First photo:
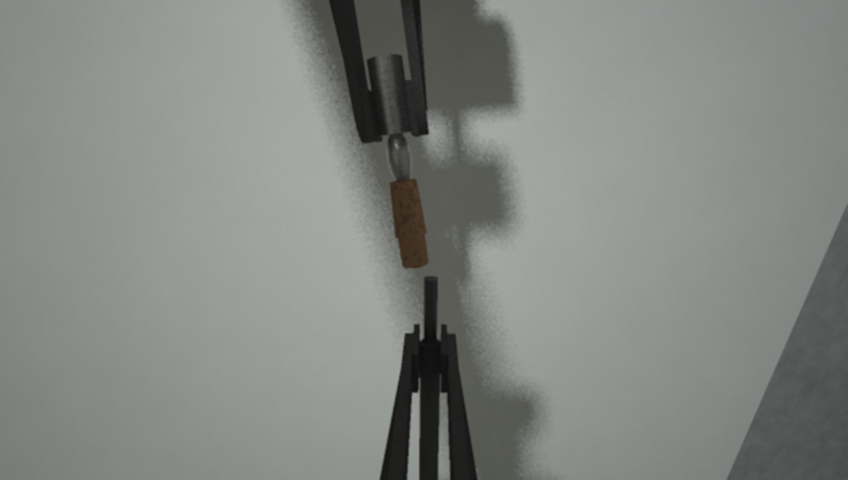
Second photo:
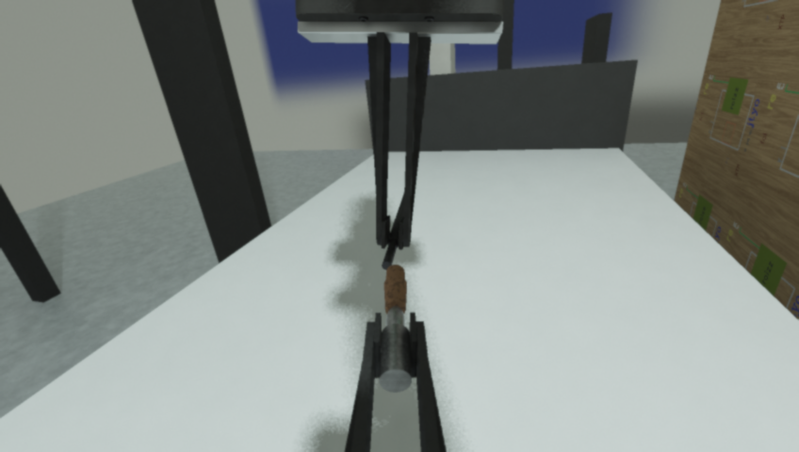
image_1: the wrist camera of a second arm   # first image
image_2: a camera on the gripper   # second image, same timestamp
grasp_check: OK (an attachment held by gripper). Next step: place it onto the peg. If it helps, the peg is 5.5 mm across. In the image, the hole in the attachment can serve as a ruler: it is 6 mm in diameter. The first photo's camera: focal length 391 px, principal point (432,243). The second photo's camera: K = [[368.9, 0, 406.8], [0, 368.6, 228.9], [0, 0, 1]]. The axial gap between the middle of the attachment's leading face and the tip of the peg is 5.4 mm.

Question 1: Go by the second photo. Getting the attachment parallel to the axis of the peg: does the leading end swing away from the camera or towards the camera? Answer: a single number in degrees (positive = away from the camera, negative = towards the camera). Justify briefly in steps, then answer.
Leading end at (395,272)
50 mm back along its center line: (395,337)
If it were straight, that would be at (378,337)
The difference has a component of 3.6 px towards the camera
At about 1.78 px/mm, that's 3.6 / 1.78 = 2.0 mm
Its back end leans asin(2.0 / 50) = 2° that way, so its leading end points away from the camera
=> -2
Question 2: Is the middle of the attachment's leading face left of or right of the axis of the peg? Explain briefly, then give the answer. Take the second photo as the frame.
Leading end at (395,272), peg at (386,265)
Gap along the axis ≈ 5.4 mm
Pushed straight on, it lands at (396,266)
Its miss has a component of 10.3 px right
Scale that way ≈ 1.8 px/mm
Offset = 10.3 / 1.8 = 5.7 mm
=> right
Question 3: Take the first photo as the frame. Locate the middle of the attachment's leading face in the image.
(415,264)
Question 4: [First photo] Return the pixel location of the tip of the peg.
(430,278)
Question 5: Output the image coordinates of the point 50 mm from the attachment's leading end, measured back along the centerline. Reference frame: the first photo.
(394,128)
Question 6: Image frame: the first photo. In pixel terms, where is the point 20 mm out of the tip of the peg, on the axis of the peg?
(431,226)
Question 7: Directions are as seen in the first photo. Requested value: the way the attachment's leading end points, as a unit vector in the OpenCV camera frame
[0.13, 0.96, 0.24]
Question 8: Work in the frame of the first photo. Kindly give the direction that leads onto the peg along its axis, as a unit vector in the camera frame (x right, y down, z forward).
[-0.01, 0.97, 0.24]
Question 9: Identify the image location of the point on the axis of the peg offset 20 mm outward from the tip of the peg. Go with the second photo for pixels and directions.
(380,287)
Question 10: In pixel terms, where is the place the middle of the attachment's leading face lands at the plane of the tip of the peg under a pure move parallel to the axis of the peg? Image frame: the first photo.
(415,277)
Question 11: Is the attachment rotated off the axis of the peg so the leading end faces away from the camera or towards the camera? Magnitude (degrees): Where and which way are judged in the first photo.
0 degrees
